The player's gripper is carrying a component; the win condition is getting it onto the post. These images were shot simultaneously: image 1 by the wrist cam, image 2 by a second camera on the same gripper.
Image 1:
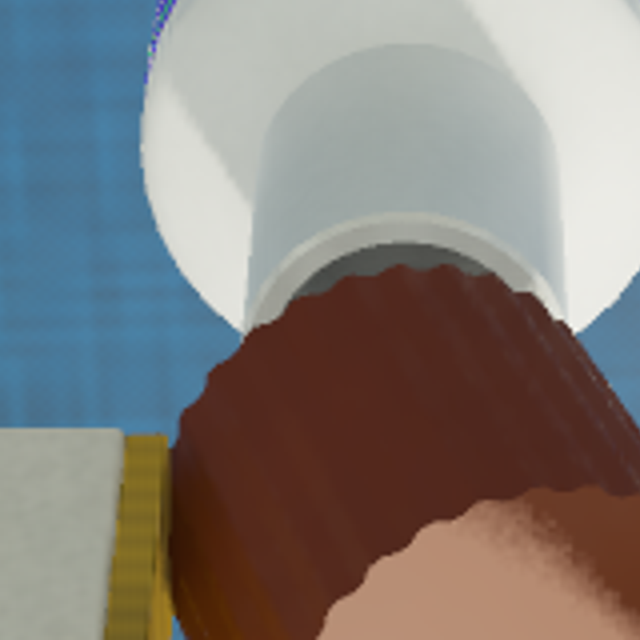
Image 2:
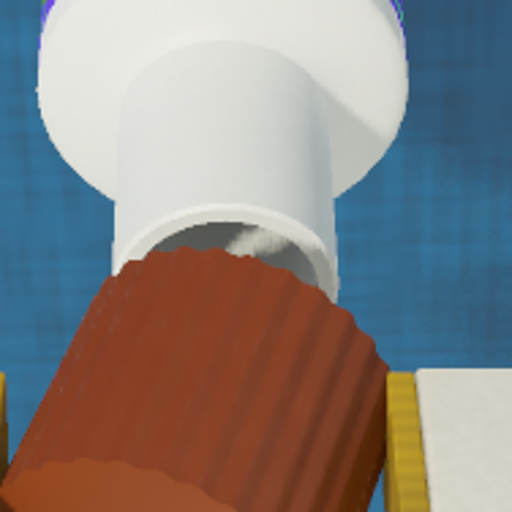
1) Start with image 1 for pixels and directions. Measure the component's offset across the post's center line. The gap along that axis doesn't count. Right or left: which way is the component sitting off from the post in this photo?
left

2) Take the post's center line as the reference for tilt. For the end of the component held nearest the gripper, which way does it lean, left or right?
right

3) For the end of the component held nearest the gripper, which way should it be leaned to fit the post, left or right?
left

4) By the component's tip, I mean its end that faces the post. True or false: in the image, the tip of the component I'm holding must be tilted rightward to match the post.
True

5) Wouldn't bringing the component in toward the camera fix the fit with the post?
Yes
